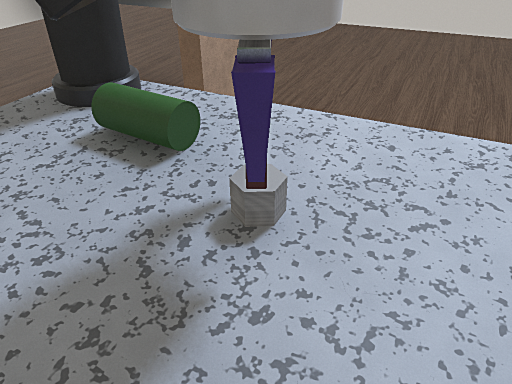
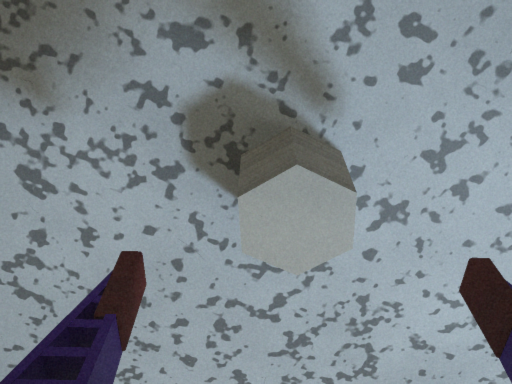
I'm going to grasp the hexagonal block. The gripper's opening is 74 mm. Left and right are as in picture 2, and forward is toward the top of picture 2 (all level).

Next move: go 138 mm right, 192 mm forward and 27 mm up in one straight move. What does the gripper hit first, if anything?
Nothing
